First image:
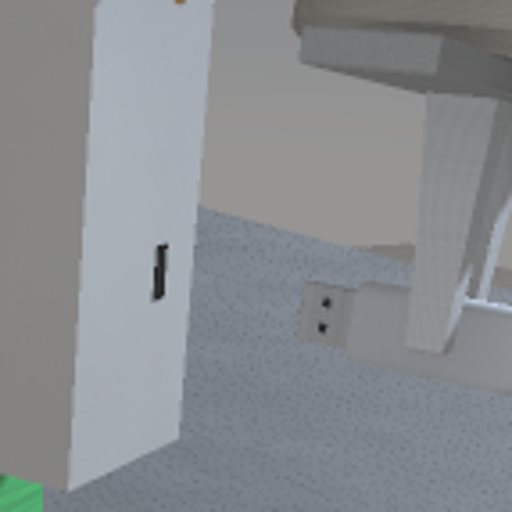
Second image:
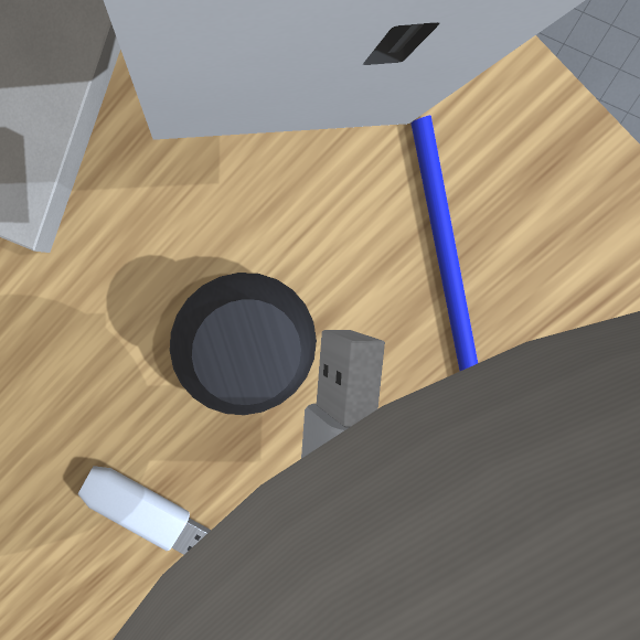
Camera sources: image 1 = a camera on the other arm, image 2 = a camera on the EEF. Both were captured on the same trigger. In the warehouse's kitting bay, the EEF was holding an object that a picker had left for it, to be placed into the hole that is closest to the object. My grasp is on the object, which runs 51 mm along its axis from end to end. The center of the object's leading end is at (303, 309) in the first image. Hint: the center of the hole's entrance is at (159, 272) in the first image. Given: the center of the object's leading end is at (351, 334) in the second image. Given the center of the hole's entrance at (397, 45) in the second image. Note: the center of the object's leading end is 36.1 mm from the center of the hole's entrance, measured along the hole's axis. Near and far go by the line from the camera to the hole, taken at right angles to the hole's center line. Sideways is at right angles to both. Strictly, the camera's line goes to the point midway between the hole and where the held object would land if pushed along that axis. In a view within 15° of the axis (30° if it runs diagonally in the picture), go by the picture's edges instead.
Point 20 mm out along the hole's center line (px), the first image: (240, 286)
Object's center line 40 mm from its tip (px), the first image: (492, 348)
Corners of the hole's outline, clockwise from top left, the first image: (156, 245), (167, 242), (163, 299), (152, 302)
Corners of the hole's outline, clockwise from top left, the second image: (392, 26), (442, 21), (402, 62), (361, 65)
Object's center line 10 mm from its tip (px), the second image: (345, 402)
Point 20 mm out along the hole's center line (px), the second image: (384, 214)
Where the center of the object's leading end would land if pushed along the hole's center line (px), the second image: (370, 53)
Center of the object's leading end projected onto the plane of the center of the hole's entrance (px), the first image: (153, 283)

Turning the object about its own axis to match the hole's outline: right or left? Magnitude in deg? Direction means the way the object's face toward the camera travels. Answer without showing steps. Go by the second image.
Left, 7 deg

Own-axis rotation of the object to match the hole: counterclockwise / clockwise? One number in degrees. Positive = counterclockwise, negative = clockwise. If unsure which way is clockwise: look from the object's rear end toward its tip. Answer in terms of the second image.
7

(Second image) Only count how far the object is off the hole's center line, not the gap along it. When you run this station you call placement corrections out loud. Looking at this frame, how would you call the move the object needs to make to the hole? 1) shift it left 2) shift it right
2

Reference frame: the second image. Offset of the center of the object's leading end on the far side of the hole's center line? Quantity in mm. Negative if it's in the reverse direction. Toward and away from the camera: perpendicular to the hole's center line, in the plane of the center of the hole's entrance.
1.3

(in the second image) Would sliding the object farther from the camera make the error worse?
Yes

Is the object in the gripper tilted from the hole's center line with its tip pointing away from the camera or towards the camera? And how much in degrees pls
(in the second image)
Towards, 1 deg

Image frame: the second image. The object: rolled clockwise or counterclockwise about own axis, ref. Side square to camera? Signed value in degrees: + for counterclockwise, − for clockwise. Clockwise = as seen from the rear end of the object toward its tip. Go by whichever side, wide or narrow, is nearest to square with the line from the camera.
-21

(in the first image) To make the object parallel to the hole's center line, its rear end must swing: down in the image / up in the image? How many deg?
Up, 1 deg
